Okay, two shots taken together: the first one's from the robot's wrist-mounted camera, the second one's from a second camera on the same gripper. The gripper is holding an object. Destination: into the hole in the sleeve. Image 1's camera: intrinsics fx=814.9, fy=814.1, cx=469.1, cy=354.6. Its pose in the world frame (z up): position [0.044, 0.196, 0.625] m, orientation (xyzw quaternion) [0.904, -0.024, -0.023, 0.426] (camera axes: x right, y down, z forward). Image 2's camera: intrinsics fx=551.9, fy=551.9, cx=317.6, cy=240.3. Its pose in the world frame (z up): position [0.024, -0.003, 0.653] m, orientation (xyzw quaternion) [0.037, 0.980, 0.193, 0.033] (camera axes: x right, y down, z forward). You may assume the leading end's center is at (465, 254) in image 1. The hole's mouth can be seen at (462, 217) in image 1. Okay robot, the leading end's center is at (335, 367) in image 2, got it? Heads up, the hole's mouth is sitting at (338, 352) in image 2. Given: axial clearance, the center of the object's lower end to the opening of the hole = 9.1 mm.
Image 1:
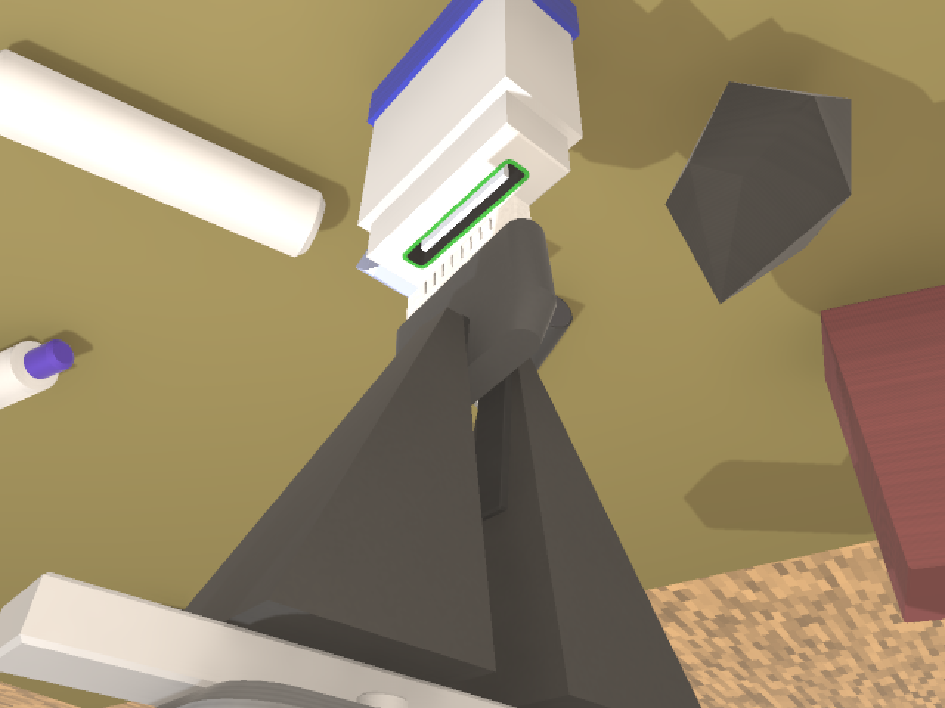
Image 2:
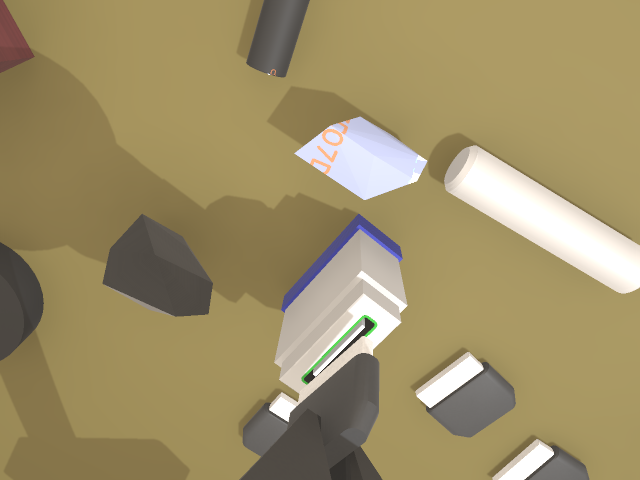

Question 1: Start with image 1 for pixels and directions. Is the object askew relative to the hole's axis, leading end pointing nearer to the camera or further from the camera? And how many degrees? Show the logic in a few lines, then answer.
If it were straight, the object would be seen about 43° from end-on
It's seen about 37° from end-on
Its tail end leans 43 - 37 = 6° nearer to the camera, so its leading end points further from the camera
So: Further, 6 degrees
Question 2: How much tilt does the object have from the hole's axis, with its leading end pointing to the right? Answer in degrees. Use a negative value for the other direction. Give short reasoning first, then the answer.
Leading end at (465, 254)
30 mm back along its center line: (471, 372)
If it were straight, that would be at (460, 386)
The difference has a component of 9.9 px to the right
At about 6.4 px/mm, that's 9.9 / 6.4 = 1.5 mm
Its tail end leans asin(1.5 / 30) = 3° that way, so its leading end points to the left
So: -3
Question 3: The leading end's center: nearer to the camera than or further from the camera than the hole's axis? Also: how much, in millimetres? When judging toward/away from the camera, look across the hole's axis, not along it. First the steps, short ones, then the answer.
Image 1: leading end at (465, 254), hole at (462, 217)
Image 2: leading end at (335, 367), hole at (338, 352)
Let g be the gap along the axis, d the offset away from image 1's camera, and s the offset to the right in image 1
s ≈ 0.8 mm
In image 1 it looks 6.6 mm out along the axis: 0.65 g + 0.76 d = 6.6
In image 2 it looks 4.4 mm out along the axis: 0.56 g - 0.83 d = 4.4
Solving: g = 9.1 mm, d = 0.9 mm
So: Further, 0.9 mm
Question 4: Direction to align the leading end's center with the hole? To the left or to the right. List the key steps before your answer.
Leading end at (465, 254), hole at (462, 217)
Gap along the axis ≈ 9.1 mm
Pushed straight in, it lands at (466, 221)
Its miss has a component of 4.1 px to the right
Scale that way ≈ 5.32 px/mm
Offset = 4.1 / 5.32 = 0.8 mm
So: Left
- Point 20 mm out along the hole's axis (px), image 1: (459, 295)
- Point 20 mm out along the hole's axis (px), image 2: (337, 393)
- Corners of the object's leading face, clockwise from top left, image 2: (299, 391), (363, 334), (374, 342), (309, 398)
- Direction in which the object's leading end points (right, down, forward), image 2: [0.10, -0.48, 0.87]
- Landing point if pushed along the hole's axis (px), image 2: (335, 350)
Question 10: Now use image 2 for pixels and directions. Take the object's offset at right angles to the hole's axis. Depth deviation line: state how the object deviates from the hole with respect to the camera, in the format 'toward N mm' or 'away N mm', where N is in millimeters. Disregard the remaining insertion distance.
toward 0.8 mm
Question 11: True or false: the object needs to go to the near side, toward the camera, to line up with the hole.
False
